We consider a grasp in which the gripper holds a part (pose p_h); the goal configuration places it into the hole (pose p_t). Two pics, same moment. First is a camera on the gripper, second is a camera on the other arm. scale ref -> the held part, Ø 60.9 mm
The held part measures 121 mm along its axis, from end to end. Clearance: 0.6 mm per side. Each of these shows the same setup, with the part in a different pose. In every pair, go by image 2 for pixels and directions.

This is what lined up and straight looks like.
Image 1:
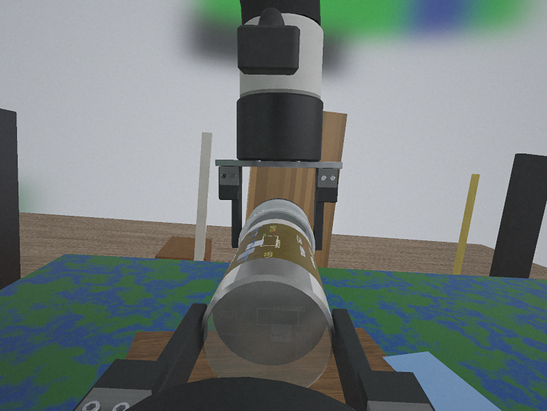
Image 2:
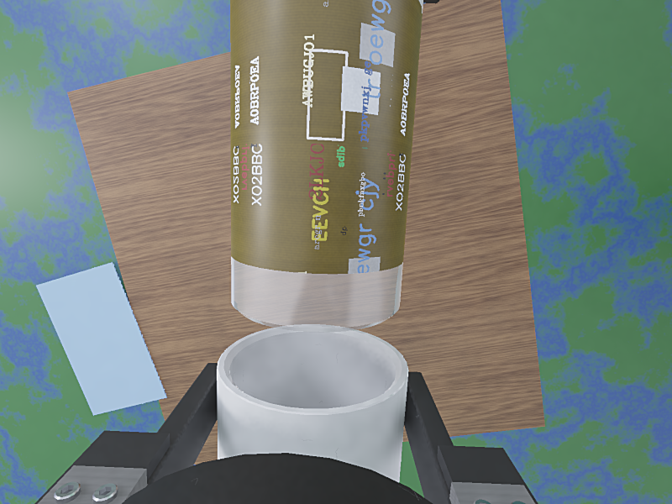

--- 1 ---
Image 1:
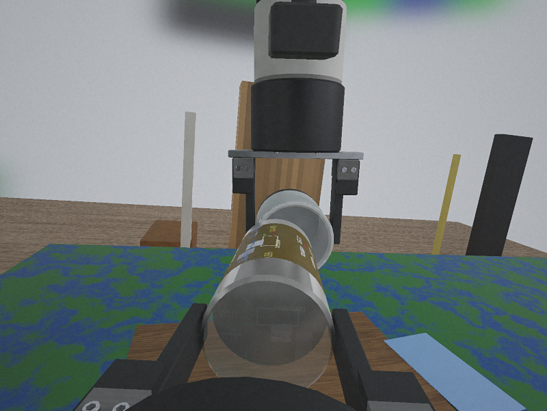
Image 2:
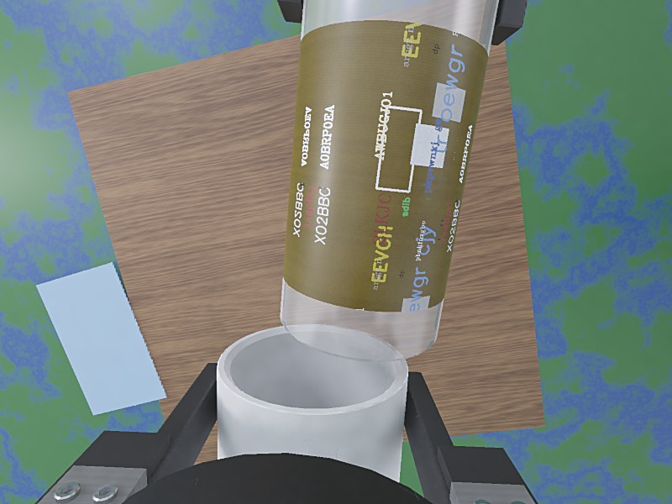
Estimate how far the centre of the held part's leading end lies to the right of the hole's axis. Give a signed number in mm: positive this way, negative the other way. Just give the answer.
16.1
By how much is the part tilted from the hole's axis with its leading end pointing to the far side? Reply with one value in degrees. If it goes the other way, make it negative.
4
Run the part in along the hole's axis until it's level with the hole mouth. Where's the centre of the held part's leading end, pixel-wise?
(355, 351)
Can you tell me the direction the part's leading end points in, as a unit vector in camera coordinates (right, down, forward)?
[-0.10, 0.97, 0.23]

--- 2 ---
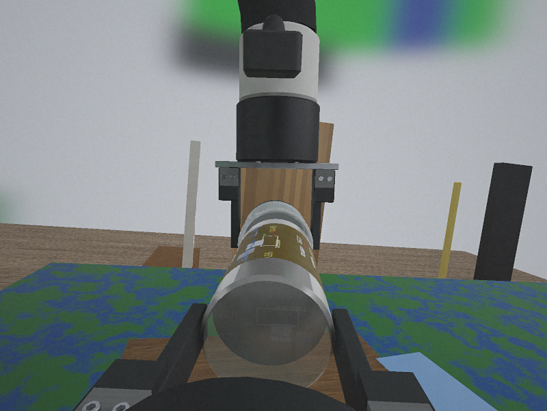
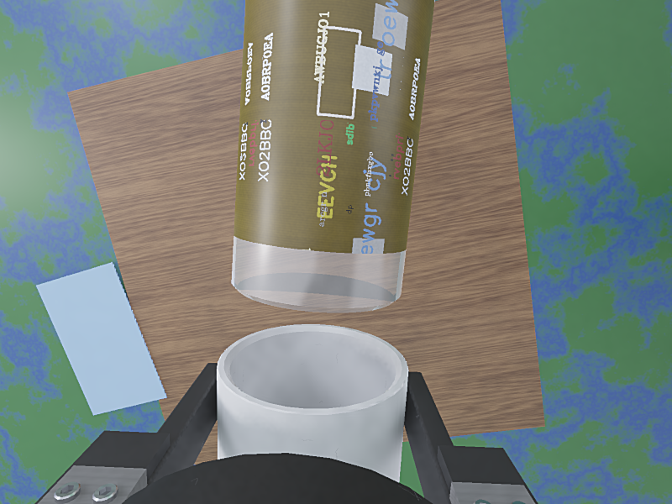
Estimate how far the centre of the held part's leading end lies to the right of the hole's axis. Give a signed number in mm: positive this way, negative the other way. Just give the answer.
0.0
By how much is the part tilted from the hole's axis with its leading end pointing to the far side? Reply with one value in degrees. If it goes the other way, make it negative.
-2
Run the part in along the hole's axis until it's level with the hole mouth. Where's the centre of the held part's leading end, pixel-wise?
(314, 357)
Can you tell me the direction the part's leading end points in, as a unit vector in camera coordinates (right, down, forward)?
[-0.09, 0.99, 0.13]

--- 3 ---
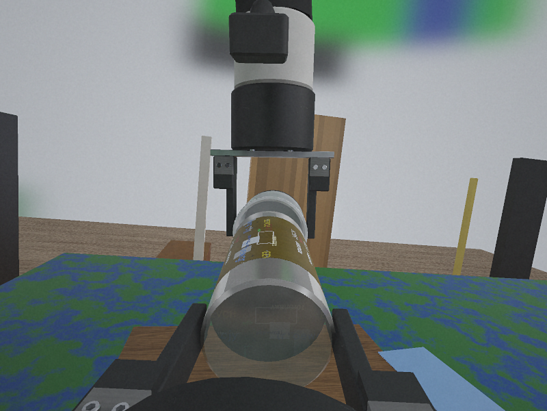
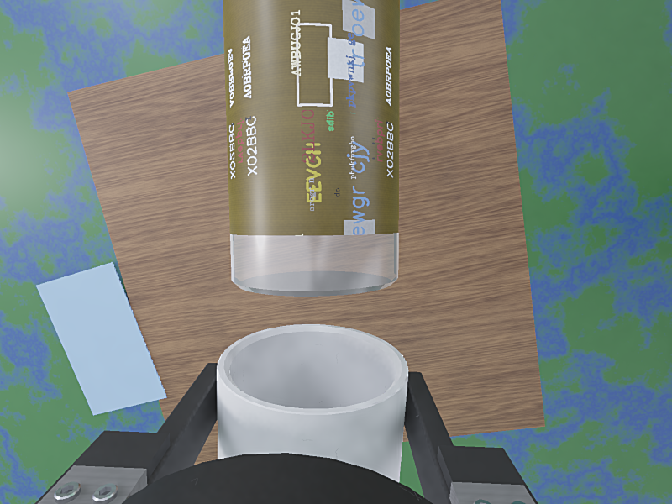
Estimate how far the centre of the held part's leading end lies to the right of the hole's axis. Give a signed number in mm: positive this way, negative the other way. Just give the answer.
-0.5
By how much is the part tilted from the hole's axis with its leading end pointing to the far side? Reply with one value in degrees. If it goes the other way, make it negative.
-5
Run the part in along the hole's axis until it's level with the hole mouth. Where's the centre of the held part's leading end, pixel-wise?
(313, 354)
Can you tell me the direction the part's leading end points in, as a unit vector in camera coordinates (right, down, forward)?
[0.01, 1.00, 0.08]
